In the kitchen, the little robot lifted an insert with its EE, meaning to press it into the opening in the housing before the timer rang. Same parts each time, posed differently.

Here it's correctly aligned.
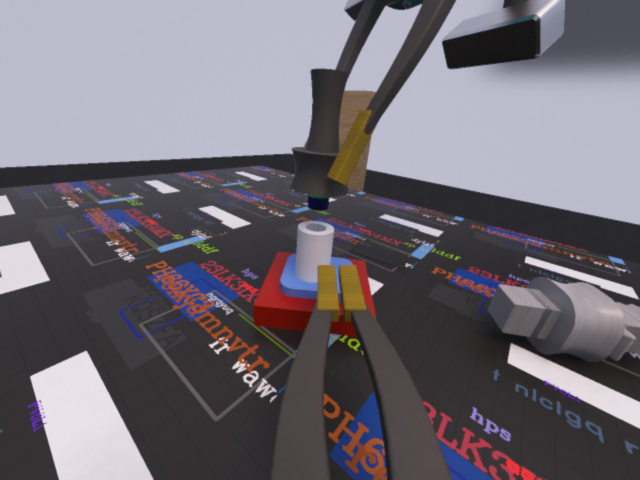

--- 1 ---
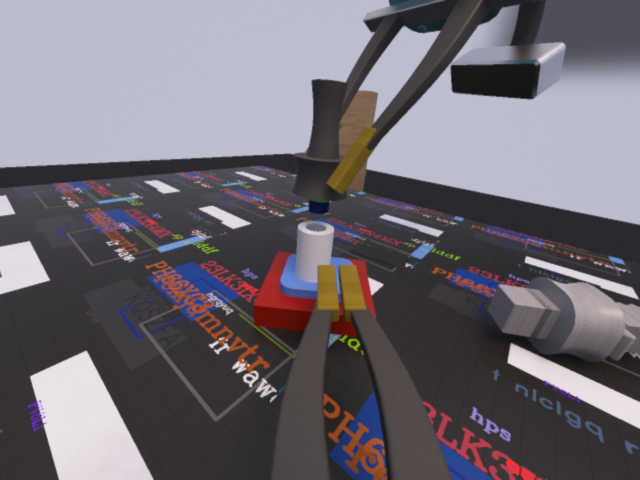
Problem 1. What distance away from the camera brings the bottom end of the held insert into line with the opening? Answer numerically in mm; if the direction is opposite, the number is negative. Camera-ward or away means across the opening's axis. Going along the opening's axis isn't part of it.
-4.7

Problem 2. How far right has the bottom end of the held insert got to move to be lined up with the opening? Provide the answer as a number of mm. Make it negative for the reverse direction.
-0.5

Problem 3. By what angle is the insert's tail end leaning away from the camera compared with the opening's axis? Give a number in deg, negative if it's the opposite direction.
0

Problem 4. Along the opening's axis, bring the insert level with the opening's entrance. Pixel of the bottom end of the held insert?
[317, 224]

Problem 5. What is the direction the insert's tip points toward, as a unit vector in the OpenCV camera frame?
[-0.09, 0.91, 0.42]

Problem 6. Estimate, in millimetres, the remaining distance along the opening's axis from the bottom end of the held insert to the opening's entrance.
9.4 mm
